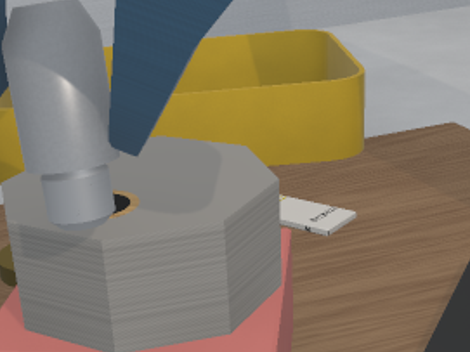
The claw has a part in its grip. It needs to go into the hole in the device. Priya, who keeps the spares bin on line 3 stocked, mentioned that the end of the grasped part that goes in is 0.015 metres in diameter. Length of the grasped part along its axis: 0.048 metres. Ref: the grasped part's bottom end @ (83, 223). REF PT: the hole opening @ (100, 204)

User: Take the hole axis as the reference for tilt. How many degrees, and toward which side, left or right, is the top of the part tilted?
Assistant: 2 degrees, left
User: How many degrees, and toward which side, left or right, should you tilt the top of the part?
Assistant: 2 degrees, right
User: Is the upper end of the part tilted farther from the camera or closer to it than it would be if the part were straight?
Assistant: farther
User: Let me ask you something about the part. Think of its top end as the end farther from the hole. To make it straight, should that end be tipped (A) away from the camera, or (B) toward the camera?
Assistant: B
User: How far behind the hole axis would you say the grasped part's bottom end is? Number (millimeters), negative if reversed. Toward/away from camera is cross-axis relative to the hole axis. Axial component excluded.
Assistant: -26.3
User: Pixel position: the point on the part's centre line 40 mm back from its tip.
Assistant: (51, 40)
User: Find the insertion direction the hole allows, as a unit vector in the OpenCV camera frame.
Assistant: [0.09, 0.90, 0.42]
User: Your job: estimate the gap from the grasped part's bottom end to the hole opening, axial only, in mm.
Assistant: 6.5 mm
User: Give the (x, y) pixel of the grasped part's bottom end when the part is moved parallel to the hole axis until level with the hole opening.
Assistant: (86, 249)
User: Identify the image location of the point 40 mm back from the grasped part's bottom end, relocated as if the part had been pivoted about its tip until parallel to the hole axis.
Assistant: (59, 42)
